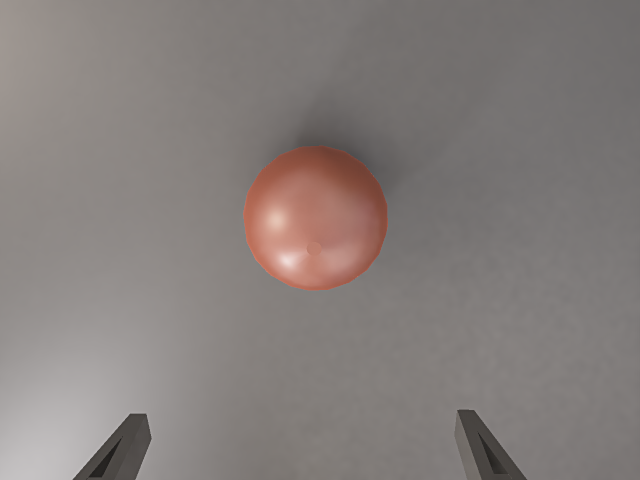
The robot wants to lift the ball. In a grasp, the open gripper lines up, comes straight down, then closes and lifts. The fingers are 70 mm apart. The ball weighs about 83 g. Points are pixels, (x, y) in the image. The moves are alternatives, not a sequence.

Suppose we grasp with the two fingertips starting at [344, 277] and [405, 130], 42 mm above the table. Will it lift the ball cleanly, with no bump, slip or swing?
No

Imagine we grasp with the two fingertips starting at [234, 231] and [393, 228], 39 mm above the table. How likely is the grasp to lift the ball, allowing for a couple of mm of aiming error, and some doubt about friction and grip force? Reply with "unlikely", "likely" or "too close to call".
likely

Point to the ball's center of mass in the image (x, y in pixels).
[315, 218]

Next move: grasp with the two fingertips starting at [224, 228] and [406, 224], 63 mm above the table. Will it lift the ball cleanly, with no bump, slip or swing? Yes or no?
No

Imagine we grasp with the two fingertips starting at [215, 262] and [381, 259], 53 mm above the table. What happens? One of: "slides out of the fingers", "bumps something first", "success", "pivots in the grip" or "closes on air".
slides out of the fingers

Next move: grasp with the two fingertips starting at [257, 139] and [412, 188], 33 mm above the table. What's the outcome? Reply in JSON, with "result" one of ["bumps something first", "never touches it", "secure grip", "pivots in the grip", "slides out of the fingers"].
{"result": "slides out of the fingers"}

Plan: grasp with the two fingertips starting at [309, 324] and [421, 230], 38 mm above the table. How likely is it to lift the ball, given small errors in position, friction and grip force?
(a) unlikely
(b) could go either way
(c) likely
a
